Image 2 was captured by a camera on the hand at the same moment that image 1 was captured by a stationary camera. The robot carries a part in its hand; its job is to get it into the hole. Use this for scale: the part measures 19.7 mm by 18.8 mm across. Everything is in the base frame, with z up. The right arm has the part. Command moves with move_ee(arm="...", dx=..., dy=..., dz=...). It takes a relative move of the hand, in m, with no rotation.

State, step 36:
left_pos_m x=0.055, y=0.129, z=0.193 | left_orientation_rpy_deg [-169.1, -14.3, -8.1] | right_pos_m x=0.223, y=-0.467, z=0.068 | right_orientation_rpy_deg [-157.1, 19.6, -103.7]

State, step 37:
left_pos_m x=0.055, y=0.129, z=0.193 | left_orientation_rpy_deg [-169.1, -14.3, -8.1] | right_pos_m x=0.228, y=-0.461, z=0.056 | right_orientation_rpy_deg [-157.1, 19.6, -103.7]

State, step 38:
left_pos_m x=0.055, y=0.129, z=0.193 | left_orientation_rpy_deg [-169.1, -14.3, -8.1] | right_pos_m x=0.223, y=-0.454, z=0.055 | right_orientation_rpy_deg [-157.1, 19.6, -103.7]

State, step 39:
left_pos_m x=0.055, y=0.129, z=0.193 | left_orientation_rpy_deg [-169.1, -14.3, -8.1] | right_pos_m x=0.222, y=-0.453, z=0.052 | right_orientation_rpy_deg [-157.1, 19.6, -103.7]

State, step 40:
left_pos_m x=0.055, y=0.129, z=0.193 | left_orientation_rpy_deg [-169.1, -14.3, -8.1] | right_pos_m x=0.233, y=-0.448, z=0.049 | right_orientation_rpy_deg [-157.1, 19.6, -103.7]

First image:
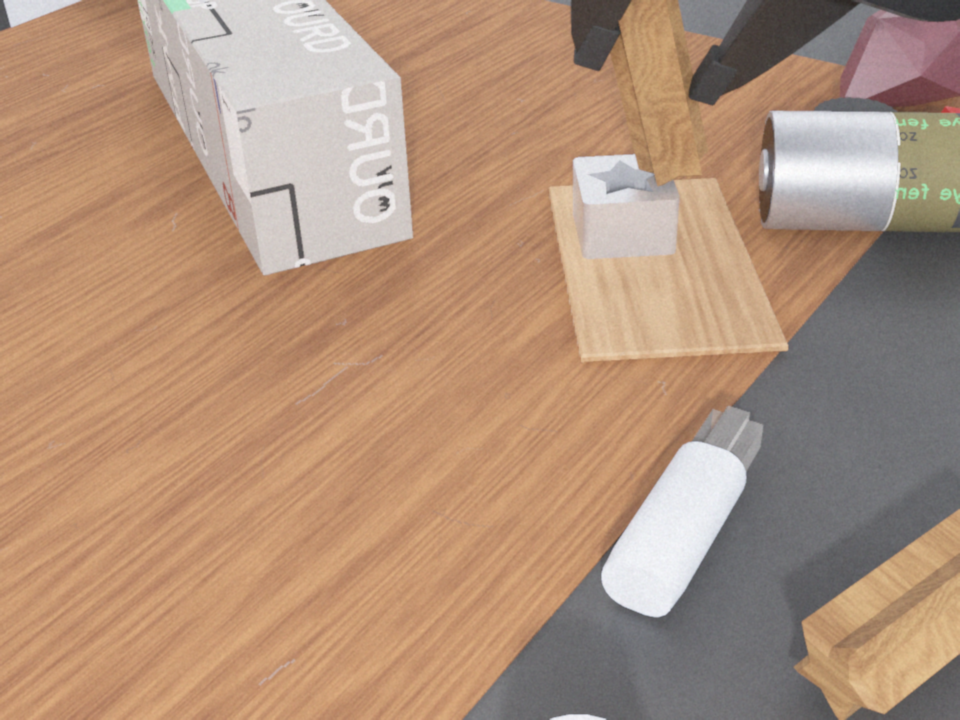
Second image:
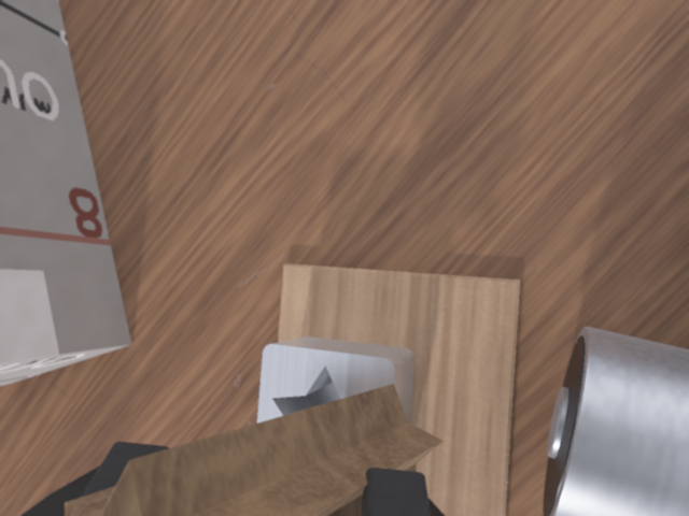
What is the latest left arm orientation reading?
[-169.1, -14.3, -8.1]
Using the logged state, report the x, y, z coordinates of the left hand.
x=0.055, y=0.129, z=0.193
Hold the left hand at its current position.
move_ee(arm="left", dx=0.000, dy=0.000, dz=0.000)
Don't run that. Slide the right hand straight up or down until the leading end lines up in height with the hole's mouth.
move_ee(arm="right", dx=0.000, dy=0.000, dz=-0.002)
